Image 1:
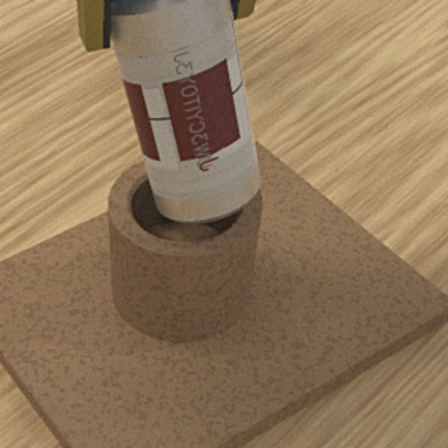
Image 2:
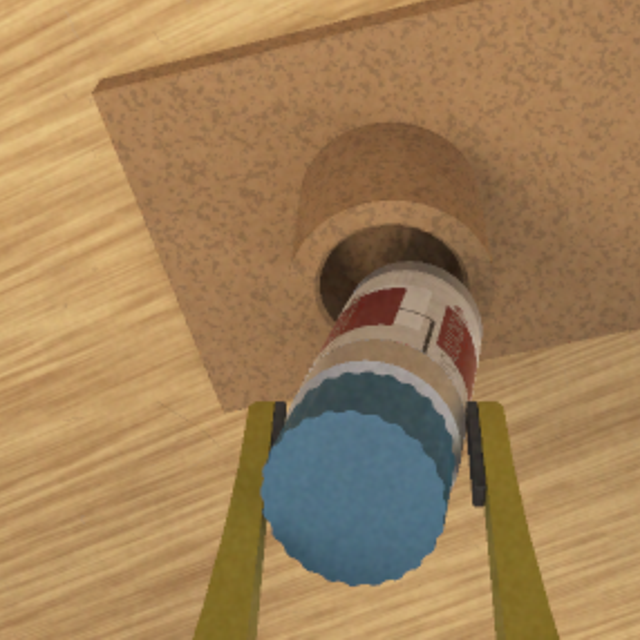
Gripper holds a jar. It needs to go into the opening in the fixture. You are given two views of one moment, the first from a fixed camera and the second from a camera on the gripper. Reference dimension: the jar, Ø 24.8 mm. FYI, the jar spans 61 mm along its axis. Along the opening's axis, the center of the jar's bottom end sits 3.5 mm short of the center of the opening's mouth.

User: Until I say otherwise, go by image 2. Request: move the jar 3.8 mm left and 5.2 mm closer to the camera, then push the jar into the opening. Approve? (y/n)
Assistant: No. Swing the jar's rear end 9 deg right and 17 deg farther from the camera, pivoting on its leading end. Then make that move, and slide it straight in.
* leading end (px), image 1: (209,199)
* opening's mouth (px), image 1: (184,201)
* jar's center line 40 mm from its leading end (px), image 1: (170,24)
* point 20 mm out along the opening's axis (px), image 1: (188,130)
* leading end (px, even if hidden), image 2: (414,323)
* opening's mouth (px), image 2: (391,289)
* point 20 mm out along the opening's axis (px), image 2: (393,360)
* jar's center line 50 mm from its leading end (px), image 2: (367,457)
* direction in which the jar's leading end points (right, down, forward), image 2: [0.16, -0.15, 0.98]
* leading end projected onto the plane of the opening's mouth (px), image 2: (413,312)
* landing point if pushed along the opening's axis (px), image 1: (208,210)
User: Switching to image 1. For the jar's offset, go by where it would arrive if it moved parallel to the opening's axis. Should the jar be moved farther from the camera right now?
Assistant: Yes
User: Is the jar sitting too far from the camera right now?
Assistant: No
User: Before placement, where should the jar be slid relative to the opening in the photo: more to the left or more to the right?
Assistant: It should be slid more to the left.
